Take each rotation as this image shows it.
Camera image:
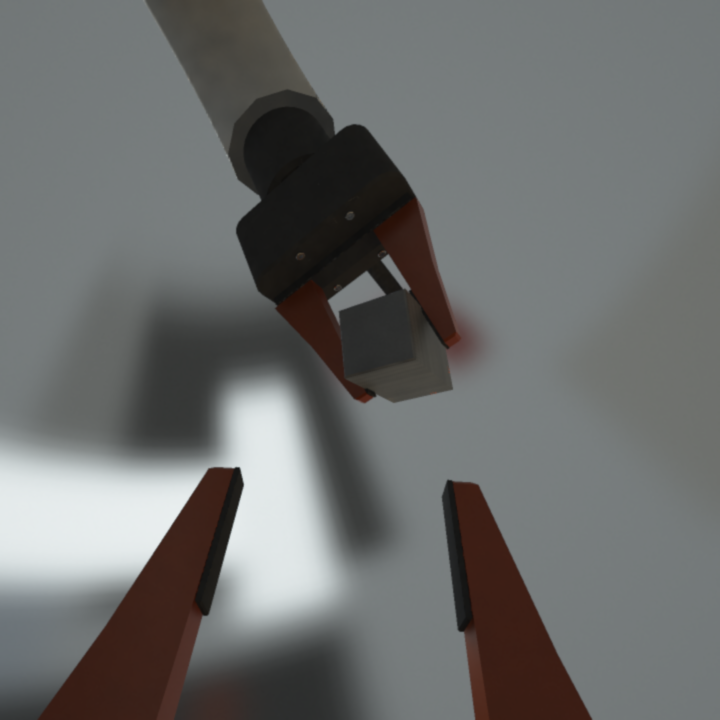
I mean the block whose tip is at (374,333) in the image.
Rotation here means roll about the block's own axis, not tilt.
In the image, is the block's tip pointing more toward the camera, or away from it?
toward

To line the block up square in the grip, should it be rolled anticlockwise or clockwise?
anticlockwise

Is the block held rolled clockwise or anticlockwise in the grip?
clockwise
